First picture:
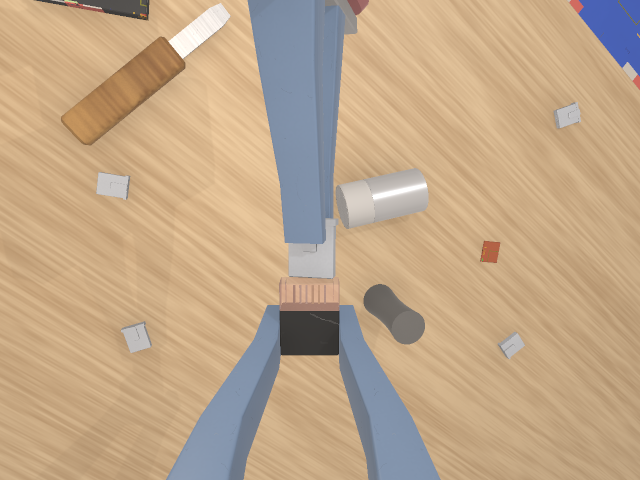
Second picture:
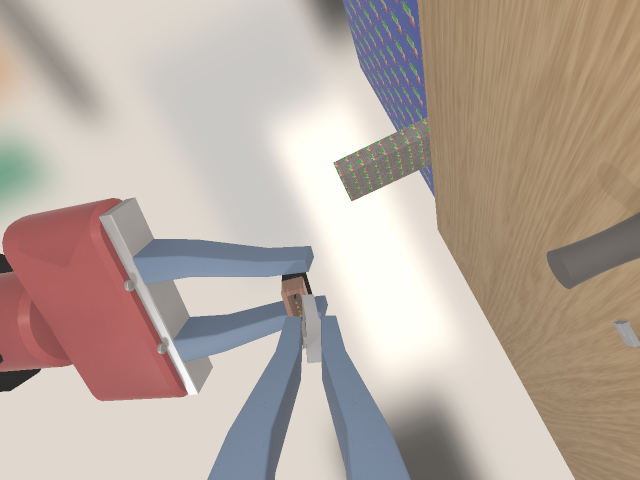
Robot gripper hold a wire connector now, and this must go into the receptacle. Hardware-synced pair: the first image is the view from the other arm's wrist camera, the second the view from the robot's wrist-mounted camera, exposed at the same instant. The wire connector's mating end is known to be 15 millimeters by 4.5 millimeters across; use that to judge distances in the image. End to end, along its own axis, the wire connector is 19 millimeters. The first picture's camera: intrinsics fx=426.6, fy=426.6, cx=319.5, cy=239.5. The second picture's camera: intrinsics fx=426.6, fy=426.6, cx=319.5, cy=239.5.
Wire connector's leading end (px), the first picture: (312, 276)
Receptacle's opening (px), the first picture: (309, 280)
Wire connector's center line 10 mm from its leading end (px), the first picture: (312, 246)
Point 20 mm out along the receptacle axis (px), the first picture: (309, 219)
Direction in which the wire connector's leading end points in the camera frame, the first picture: [0.00, 0.99, 0.13]
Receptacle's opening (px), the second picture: (298, 311)
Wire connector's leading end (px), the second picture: (308, 311)
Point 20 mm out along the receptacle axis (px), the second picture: (299, 345)
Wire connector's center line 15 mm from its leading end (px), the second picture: (312, 335)
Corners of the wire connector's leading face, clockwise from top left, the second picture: (301, 294), (313, 293), (314, 327), (303, 328)
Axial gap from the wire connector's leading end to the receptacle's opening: 0.3 mm
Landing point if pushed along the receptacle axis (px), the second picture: (308, 310)
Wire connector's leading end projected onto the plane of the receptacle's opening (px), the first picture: (312, 277)
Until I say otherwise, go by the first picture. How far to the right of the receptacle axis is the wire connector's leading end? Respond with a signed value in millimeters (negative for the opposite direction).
0.8
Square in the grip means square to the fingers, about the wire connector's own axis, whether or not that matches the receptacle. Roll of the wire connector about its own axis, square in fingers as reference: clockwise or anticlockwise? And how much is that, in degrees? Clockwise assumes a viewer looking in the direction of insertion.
0°
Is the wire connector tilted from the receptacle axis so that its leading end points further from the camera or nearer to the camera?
Nearer
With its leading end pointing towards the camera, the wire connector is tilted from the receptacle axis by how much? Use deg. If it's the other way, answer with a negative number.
4
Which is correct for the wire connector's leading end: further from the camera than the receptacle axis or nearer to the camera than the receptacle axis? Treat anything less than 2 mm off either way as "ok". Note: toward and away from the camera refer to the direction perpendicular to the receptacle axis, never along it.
Further
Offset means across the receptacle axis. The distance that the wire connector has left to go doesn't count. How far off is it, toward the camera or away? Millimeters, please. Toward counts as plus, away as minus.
-3.5 mm
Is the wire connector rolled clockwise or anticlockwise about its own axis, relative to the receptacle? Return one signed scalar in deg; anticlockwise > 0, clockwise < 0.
-13
